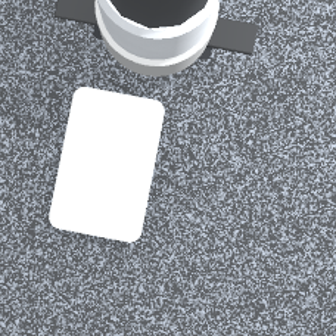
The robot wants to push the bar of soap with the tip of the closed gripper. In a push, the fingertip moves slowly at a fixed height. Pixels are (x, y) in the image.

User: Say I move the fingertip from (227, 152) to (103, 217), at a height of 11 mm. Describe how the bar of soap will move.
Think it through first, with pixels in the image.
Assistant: In the image, it goes mostly left.
The center of mass is at (108, 164).
The push's line passes below the center of mass.
Pushing left, below the center of mass, turns it clockwise.
Answer: It slides, and turns clockwise by about 30° (seen from above).
